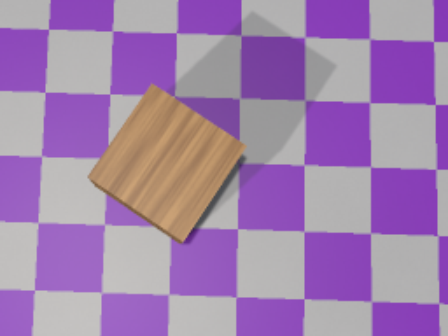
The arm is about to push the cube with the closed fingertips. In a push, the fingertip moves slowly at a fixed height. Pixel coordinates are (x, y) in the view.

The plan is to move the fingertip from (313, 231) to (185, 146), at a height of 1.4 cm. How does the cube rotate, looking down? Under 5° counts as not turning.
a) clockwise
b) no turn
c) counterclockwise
c
